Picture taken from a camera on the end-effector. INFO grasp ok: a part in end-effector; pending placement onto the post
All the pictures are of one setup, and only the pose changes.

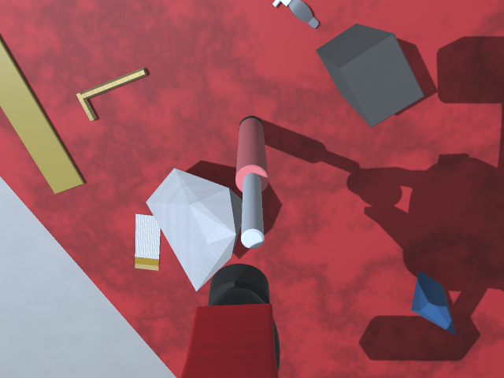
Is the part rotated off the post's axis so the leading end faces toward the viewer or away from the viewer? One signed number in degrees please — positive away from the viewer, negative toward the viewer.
-3

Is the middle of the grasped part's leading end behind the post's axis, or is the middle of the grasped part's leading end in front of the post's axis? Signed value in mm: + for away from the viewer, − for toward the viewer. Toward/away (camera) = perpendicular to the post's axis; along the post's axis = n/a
+5.4
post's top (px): [252, 240]
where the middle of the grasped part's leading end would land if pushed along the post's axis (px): [240, 253]
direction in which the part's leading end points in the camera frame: [0.01, -0.46, 0.89]

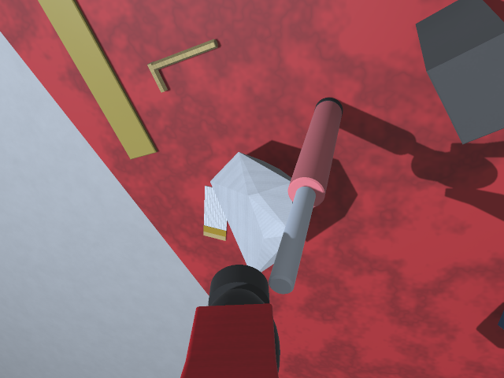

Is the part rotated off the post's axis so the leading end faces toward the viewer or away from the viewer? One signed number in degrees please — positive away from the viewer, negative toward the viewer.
+11

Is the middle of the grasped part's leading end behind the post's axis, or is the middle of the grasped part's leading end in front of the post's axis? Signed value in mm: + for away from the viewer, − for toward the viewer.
+3.7
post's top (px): [280, 286]
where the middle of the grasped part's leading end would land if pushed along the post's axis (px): [241, 281]
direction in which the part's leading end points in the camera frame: [0.01, -0.44, 0.90]
